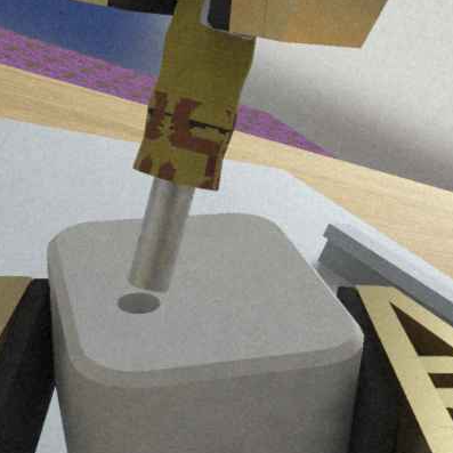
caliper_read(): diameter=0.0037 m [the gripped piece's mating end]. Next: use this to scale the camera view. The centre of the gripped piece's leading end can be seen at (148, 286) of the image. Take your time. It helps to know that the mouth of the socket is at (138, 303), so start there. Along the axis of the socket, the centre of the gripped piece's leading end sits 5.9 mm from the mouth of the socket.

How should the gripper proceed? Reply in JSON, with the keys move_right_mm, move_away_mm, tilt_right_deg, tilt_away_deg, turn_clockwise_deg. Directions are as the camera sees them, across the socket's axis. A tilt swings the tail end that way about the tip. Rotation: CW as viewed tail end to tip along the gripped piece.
{"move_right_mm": -0.9, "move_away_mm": 7.4, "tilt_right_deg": -13, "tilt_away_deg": -16, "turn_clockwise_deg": 0}
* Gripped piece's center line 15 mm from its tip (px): (190, 120)
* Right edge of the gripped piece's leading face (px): (168, 291)
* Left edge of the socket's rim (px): (116, 303)
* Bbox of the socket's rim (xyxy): [116, 292, 160, 314]
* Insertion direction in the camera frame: [-0.08, 0.90, 0.43]
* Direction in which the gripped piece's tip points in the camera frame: [-0.27, 0.96, 0.13]
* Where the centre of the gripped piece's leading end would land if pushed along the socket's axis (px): (147, 343)
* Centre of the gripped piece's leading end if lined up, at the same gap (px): (139, 249)
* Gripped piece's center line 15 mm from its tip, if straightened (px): (150, 122)
